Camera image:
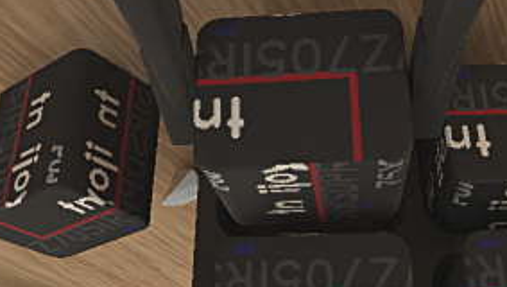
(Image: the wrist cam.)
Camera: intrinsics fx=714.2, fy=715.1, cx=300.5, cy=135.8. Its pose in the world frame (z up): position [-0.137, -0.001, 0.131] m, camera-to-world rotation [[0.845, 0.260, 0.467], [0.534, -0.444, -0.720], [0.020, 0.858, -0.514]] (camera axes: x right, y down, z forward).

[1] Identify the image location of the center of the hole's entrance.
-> (309, 168)
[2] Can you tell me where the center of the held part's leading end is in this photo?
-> (312, 159)
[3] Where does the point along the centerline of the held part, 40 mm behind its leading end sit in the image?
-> (302, 98)
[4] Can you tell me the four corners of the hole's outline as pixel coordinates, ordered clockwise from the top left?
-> (227, 112), (388, 108), (400, 229), (222, 234)
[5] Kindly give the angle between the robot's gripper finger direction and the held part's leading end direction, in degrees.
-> 11°
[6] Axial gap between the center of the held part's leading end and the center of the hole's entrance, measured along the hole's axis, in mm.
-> 9.8 mm
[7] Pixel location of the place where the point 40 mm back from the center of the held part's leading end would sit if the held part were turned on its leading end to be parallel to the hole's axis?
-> (311, 68)
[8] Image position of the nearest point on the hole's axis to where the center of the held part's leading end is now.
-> (309, 150)
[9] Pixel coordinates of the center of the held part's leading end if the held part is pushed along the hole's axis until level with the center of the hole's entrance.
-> (312, 176)
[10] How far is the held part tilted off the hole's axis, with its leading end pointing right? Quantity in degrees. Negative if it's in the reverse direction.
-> 3
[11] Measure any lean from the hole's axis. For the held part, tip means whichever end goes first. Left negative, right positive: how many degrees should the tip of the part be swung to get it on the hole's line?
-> -3°
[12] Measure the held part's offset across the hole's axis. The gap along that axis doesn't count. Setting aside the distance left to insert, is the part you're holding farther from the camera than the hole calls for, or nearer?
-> Nearer
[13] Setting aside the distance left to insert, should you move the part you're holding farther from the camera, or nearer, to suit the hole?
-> Farther
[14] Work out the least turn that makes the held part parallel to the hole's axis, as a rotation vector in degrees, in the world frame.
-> [-9, -6, -3]
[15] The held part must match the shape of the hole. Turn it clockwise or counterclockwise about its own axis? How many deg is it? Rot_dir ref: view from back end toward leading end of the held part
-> 0°
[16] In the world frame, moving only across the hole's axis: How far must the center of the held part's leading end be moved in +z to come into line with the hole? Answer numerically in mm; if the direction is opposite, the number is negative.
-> -2.5
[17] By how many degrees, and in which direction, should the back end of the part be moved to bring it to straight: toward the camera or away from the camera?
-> 10°, away from the camera
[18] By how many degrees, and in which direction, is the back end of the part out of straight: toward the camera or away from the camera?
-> 10°, toward the camera
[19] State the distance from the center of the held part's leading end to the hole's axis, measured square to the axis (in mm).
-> 2.6 mm
